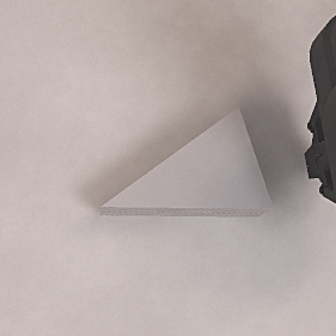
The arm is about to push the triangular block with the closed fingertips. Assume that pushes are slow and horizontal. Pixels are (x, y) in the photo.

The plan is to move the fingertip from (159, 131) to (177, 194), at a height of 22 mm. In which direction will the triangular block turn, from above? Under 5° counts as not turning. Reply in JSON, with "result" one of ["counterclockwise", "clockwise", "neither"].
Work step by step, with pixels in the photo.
In the photo, it goes mostly down.
The center of mass is at (199, 179).
The push's line passes left of the center of mass.
Pushing down, left of the center of mass, turns it counterclockwise.
Answer: {"result": "counterclockwise"}
